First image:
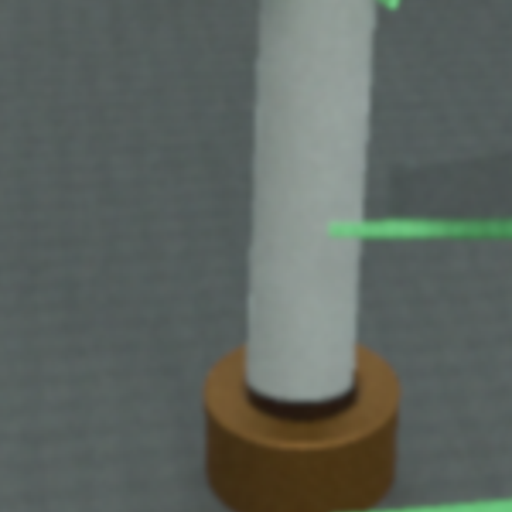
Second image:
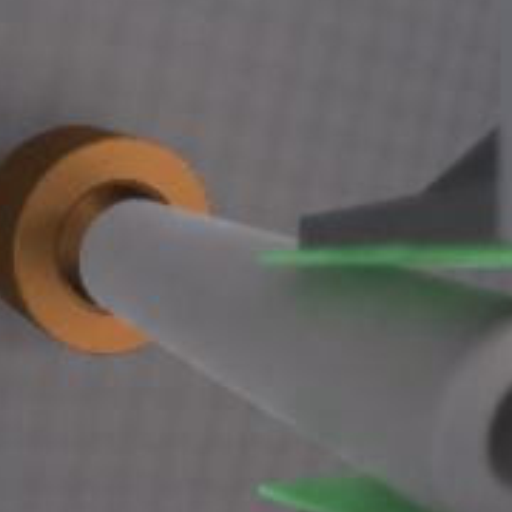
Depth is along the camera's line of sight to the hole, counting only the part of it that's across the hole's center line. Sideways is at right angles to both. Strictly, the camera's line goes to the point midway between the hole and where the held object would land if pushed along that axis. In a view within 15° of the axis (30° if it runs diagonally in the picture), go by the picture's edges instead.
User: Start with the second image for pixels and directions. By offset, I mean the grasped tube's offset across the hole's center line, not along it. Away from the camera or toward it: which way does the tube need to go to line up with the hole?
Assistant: toward
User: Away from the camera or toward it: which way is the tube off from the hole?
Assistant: away
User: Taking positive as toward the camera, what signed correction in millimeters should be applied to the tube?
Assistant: +1.7 mm
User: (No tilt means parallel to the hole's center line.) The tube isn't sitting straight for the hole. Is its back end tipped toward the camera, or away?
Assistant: Toward
